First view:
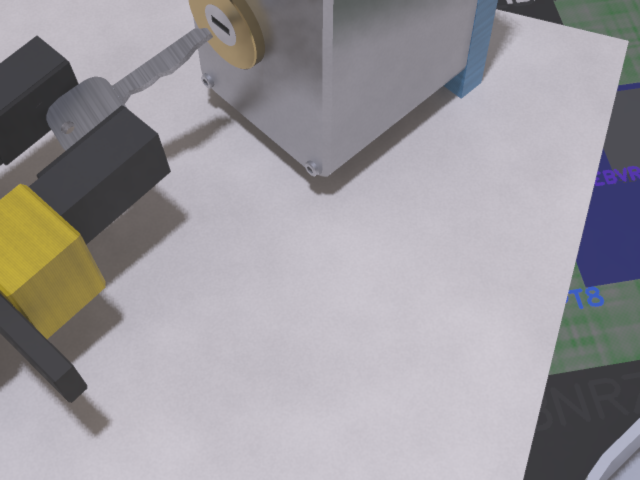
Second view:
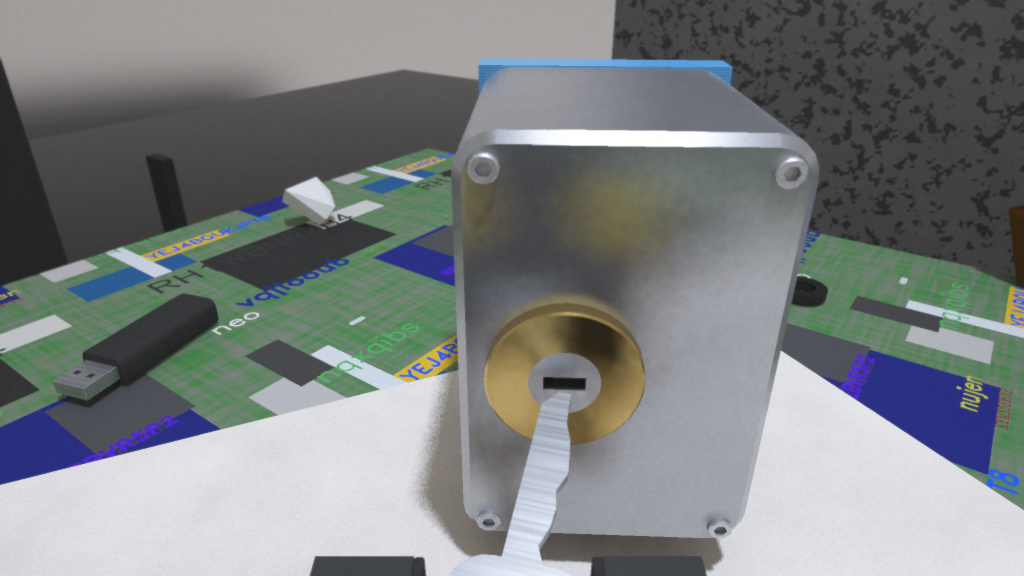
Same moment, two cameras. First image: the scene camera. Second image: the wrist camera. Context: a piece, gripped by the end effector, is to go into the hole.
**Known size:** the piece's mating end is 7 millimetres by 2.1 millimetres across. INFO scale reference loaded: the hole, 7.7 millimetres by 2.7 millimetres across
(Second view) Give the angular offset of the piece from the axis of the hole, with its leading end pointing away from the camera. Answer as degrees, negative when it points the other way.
-15.6

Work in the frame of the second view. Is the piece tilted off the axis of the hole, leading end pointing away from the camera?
no

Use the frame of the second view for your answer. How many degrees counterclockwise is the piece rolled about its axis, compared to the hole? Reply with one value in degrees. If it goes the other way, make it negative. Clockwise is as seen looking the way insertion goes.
0.0

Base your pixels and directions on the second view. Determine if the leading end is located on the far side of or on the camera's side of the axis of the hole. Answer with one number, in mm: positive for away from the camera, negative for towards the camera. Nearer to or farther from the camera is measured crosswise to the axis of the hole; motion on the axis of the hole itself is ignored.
+0.1

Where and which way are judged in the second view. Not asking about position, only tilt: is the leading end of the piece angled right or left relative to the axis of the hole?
right

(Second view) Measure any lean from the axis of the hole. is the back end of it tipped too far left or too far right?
left

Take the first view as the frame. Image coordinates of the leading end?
(210, 32)

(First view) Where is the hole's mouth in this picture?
(220, 25)

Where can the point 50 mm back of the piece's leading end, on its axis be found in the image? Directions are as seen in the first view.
(61, 136)

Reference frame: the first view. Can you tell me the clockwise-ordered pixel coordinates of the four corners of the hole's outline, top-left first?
(211, 14), (229, 29), (230, 35), (212, 21)

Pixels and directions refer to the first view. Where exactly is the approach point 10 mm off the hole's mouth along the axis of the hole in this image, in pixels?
(193, 43)

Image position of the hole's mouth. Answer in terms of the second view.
(564, 383)

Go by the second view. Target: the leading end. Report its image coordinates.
(565, 397)

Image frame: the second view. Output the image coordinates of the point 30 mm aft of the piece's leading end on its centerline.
(526, 562)

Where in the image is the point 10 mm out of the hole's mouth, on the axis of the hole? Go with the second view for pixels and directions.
(566, 418)

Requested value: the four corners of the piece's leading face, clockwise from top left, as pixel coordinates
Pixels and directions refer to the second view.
(559, 392), (571, 394), (571, 401), (559, 399)

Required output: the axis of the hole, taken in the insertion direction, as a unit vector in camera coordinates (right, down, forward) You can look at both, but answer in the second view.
[0.04, -0.46, 0.89]

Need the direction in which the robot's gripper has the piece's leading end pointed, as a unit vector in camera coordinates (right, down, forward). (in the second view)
[0.24, -0.68, 0.70]

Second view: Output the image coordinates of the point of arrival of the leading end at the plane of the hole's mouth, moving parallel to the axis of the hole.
(564, 384)

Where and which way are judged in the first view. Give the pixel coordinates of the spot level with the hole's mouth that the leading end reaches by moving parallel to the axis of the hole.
(220, 25)
